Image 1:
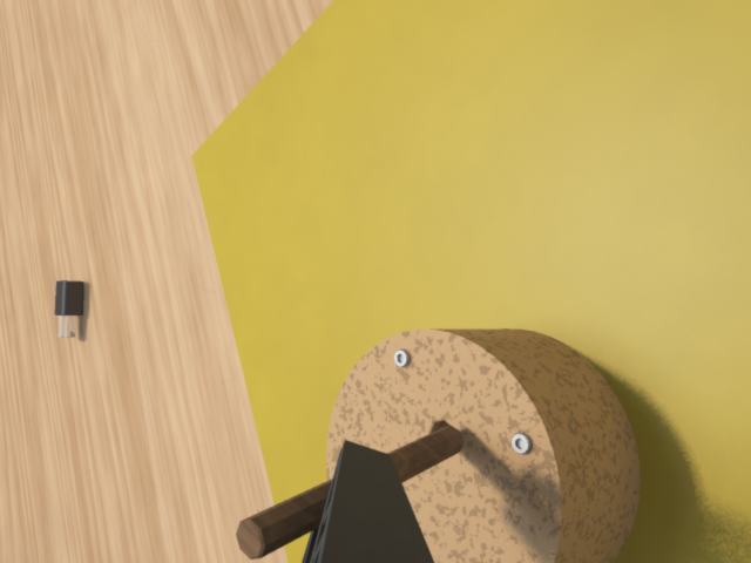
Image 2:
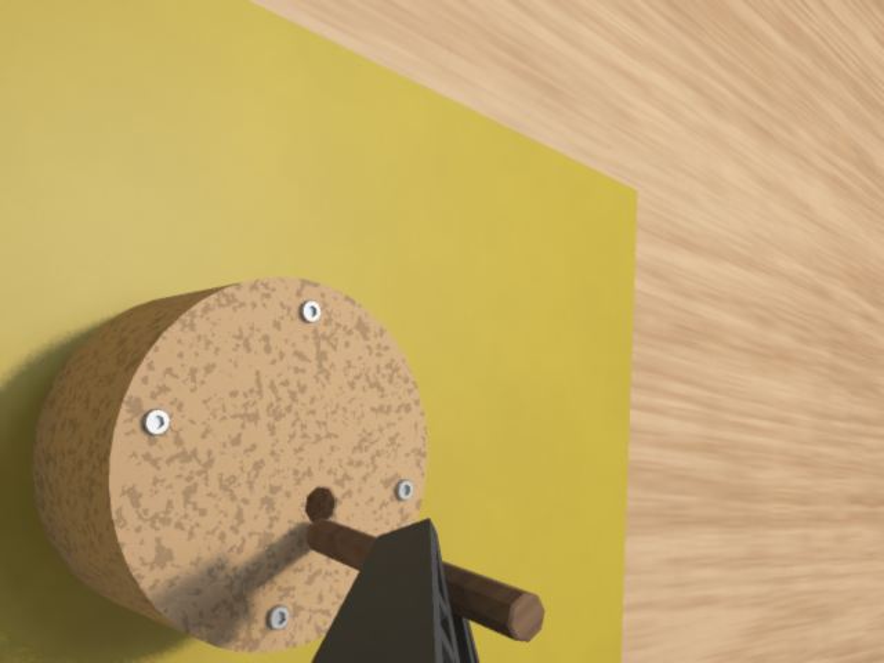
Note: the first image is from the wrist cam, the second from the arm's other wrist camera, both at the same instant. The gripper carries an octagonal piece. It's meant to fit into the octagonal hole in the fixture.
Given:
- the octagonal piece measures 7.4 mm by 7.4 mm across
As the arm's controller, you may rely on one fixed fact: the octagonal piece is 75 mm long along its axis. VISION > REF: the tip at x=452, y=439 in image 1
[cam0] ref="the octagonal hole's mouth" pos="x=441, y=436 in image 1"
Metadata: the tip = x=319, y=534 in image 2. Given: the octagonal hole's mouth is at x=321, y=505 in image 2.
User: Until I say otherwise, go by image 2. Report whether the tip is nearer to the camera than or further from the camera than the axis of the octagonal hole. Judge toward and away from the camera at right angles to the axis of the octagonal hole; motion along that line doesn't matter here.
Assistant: Nearer

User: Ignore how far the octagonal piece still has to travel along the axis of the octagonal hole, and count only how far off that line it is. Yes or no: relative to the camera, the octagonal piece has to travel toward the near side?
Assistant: No
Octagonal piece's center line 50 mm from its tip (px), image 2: x=439, y=582
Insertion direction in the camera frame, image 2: [-0.69, 0.07, 0.72]
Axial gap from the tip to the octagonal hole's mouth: 4 mm
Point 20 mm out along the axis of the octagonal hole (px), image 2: x=373, y=514

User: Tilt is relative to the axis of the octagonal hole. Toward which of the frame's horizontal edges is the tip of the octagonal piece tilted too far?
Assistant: Toward the top edge
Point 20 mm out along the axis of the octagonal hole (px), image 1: x=394, y=444

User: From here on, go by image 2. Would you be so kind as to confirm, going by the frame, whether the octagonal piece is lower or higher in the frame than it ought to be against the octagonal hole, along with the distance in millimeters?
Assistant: Lower, 7 mm

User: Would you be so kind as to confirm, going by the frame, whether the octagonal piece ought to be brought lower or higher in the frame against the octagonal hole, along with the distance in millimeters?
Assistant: Higher, 7 mm

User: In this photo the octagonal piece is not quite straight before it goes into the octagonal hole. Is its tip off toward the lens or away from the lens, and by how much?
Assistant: Away from the lens, 9°

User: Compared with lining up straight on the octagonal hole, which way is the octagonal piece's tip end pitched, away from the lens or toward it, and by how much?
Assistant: Away from the lens, 9°
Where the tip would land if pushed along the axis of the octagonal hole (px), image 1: x=460, y=437
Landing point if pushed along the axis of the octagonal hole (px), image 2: x=310, y=532
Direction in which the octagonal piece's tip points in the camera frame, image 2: [-0.56, 0.04, 0.83]
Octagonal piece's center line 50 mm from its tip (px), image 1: x=334, y=497

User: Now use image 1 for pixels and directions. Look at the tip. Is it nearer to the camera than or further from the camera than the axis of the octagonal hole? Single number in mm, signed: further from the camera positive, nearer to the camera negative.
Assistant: -7

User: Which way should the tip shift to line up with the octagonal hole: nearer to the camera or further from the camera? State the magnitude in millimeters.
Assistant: Further, 7 mm
